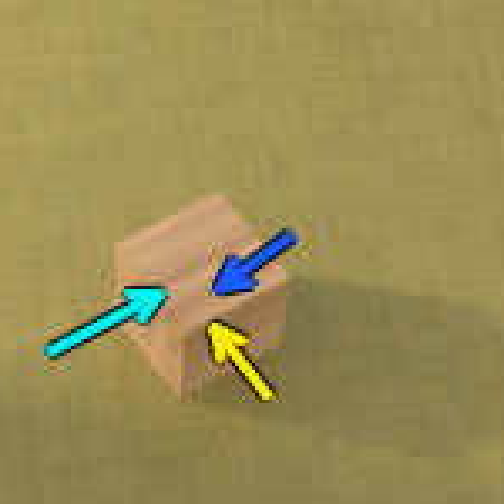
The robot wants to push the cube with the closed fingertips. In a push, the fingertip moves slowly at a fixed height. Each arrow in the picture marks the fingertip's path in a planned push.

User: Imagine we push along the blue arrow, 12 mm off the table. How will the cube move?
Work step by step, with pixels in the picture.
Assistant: The push goes from (288, 237) to (220, 287).
In the picture, it goes mostly left.
The center of mass is at (199, 295). Projected to the push's height, it's at (198, 303).
The push's line passes through the center of mass.
Pushing left, through the center of mass, slides it with almost no turn.
Answer: It slides along with almost no turn.
